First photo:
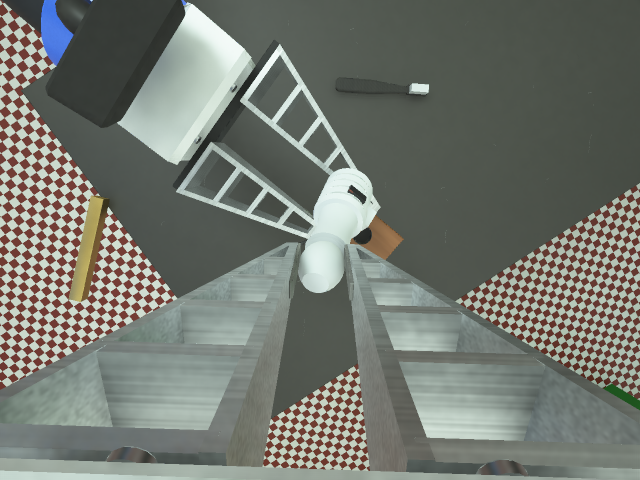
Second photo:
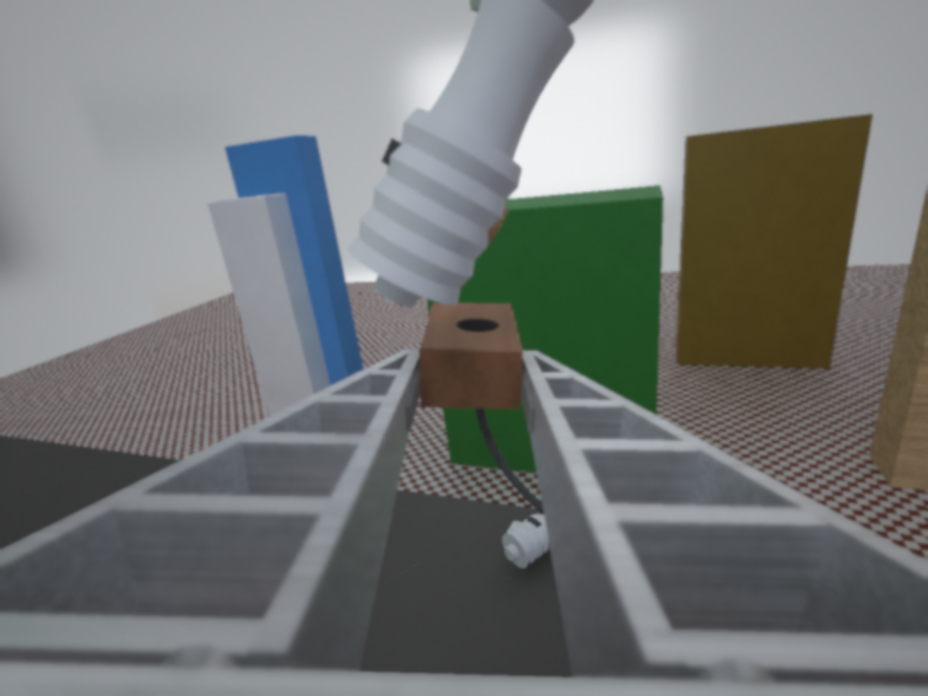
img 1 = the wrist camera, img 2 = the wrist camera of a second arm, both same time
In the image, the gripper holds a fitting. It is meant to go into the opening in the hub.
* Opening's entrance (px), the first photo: [362, 235]
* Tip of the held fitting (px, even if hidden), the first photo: [350, 185]
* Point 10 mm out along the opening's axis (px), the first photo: [364, 238]
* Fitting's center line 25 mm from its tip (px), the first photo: [342, 209]
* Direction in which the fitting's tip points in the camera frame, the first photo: [0.24, -0.59, 0.77]
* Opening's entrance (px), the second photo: [477, 324]
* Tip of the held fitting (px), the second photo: [393, 296]
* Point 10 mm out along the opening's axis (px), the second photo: [478, 289]
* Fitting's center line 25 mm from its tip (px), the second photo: [446, 189]
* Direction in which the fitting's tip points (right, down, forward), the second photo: [-0.47, 0.85, 0.26]
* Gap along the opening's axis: 15.2 mm
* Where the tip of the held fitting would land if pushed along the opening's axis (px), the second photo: [396, 361]
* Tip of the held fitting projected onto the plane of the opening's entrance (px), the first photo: [348, 183]

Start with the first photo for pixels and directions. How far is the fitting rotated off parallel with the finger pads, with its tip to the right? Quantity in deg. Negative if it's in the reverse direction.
12

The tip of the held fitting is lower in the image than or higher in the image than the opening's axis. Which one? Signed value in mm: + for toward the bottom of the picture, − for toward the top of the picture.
-31.4

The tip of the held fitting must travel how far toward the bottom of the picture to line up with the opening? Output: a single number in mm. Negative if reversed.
31.4

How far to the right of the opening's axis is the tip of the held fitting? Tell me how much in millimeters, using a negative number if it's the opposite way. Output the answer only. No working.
-9.1

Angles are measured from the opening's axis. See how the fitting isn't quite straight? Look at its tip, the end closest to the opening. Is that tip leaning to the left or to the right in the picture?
Right

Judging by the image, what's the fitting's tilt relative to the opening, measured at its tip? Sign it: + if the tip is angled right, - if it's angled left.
13°

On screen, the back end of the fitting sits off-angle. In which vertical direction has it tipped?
Down
